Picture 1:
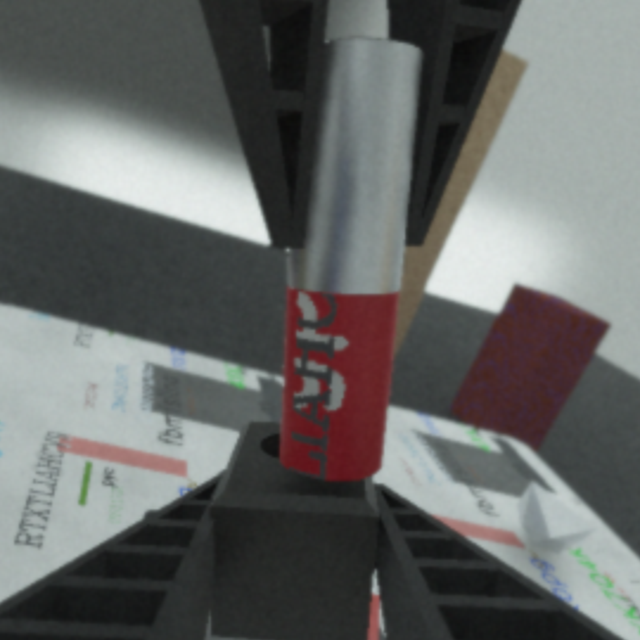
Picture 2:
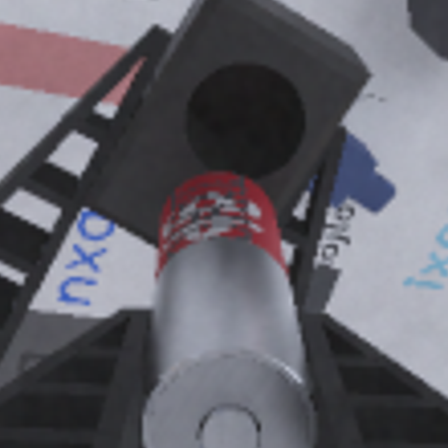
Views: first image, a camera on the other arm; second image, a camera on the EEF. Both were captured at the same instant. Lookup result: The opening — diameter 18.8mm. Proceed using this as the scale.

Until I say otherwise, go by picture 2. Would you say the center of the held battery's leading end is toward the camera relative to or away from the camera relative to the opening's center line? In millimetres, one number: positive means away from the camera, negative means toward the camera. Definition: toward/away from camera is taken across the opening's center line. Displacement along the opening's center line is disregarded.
16
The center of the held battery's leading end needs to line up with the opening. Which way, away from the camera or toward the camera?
Toward
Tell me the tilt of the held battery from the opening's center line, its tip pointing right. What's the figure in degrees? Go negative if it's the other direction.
-0.7
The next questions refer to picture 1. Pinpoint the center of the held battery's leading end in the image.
[330, 462]
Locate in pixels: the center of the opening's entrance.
[306, 446]
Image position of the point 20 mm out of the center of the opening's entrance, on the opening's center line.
[310, 349]
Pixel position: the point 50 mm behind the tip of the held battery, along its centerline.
[352, 161]
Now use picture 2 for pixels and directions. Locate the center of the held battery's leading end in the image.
[218, 226]
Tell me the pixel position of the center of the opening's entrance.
[245, 122]
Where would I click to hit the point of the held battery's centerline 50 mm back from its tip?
[225, 366]
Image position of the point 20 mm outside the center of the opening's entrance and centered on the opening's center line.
[249, 155]
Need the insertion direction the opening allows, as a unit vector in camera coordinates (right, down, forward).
[0.04, -0.30, 0.95]
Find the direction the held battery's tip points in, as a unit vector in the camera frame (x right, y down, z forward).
[0.03, -0.30, 0.95]
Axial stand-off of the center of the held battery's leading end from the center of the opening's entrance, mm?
3 mm
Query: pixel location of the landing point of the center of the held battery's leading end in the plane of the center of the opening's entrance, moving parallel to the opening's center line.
[217, 220]
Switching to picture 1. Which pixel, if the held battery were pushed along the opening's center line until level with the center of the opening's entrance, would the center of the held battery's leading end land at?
[329, 478]
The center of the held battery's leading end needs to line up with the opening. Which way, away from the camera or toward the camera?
Away
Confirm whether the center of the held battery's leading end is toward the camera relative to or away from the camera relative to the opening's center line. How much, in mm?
Toward, 16 mm
